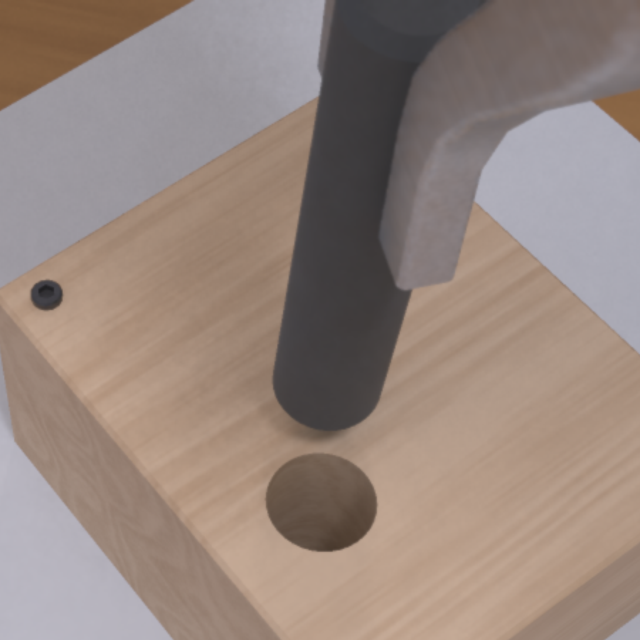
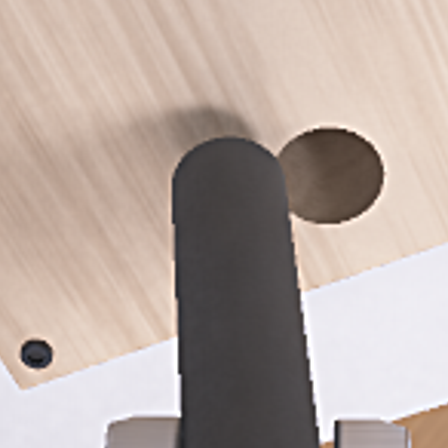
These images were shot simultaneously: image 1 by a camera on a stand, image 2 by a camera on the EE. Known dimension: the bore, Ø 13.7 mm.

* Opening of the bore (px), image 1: (321, 501)
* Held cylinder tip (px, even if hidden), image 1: (325, 387)
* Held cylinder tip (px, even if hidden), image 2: (227, 180)
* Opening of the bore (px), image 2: (328, 176)
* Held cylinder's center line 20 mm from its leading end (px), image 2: (236, 277)
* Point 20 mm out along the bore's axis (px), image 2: (331, 271)
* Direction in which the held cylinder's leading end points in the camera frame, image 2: [-0.06, -0.67, 0.74]
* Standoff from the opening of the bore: 6.6 mm
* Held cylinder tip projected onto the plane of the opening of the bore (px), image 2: (229, 151)
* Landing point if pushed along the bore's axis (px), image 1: (321, 414)

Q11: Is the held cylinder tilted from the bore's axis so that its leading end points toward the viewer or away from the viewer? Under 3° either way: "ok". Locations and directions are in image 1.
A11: Away

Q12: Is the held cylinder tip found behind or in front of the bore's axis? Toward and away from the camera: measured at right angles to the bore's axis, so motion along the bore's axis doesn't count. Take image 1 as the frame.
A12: Behind

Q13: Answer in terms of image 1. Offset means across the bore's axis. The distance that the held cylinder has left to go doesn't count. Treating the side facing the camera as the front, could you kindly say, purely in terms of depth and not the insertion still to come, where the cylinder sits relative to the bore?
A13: Behind it
